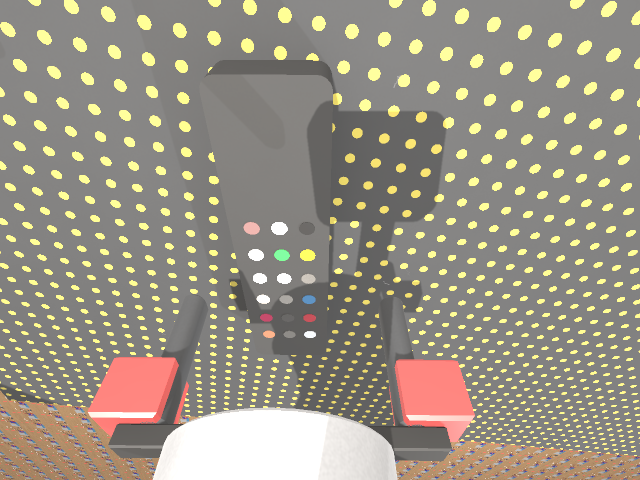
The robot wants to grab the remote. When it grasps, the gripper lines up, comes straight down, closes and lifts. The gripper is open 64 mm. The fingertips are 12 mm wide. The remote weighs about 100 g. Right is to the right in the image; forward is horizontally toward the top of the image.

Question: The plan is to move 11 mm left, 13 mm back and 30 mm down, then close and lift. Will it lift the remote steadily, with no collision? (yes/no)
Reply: no

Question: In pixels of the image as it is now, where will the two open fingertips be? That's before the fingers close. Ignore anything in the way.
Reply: (205, 269) and (344, 270)
